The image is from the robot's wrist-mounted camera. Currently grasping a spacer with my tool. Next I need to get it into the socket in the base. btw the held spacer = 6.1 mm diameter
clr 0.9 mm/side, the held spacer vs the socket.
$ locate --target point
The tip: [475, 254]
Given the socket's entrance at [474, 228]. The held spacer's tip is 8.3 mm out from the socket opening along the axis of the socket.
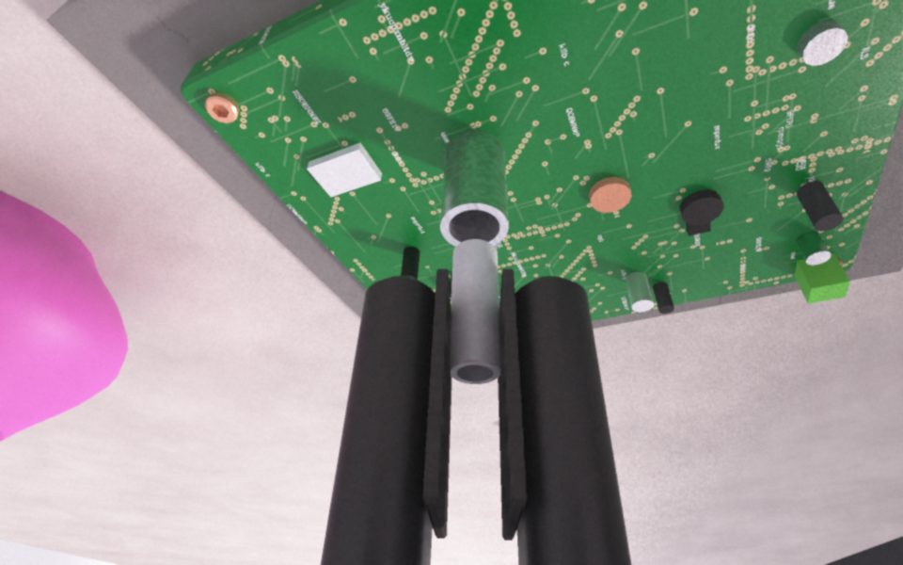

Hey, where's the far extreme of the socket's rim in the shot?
[474, 244]

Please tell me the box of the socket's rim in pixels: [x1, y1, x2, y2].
[448, 209, 500, 244]

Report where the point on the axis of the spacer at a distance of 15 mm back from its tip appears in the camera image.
[474, 350]

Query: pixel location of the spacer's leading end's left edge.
[453, 254]

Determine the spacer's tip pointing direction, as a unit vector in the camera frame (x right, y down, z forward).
[0.03, -0.80, 0.60]

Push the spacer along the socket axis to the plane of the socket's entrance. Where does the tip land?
[475, 210]

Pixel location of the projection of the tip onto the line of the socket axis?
[474, 270]

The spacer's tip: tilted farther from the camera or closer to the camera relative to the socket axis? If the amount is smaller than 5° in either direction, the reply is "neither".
neither

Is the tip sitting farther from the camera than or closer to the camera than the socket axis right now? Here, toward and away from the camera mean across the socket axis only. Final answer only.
Closer
